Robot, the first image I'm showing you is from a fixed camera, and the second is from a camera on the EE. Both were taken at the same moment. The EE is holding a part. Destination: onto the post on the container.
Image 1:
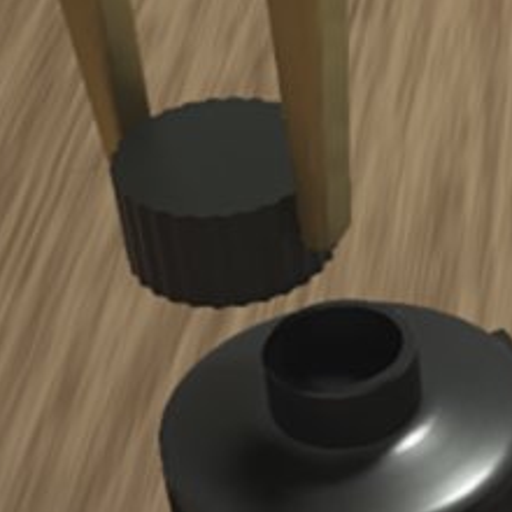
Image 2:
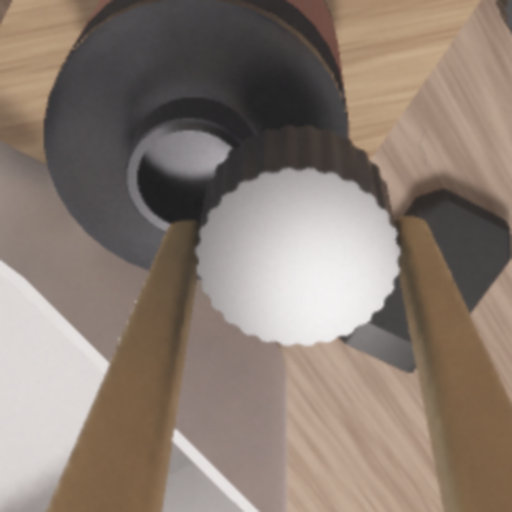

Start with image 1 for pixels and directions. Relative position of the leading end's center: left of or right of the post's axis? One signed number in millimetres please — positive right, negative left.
-12.1

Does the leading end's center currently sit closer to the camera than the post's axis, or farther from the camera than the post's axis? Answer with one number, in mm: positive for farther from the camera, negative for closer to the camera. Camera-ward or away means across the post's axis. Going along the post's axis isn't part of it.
11.9
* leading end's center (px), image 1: [233, 244]
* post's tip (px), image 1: [339, 345]
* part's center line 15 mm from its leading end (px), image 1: [219, 155]
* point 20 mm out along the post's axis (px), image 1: [324, 228]
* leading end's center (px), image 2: [297, 211]
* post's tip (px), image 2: [191, 181]
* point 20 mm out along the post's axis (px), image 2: [179, 240]
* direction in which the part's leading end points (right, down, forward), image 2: [-0.02, -0.45, 0.89]
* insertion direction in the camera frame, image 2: [-0.02, -0.45, 0.89]
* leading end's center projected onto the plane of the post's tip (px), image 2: [296, 181]
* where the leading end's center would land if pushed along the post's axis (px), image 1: [243, 305]
